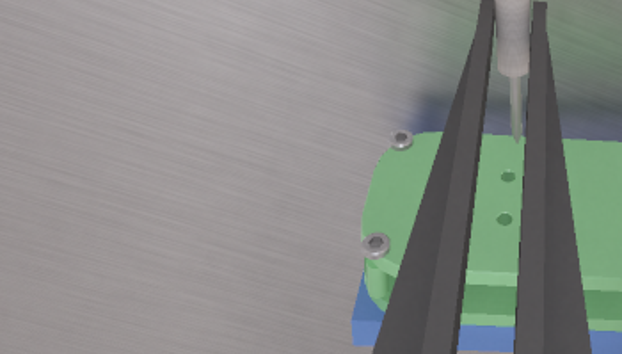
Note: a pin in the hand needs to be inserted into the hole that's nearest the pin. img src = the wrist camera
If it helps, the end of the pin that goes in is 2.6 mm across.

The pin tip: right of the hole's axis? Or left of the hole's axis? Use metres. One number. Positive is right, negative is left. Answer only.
0.002
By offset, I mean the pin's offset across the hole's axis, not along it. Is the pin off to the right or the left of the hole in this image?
The right
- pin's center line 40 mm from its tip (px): x=512, y=8
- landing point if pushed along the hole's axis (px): x=512, y=214
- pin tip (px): x=517, y=143
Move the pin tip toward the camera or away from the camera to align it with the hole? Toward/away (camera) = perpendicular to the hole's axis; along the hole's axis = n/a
toward
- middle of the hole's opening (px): x=504, y=218
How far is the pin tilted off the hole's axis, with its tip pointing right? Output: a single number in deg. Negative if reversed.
4
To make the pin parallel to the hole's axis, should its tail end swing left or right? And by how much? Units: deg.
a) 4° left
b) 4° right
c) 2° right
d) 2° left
b
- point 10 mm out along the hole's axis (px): x=506, y=190
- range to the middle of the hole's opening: 22.1 cm
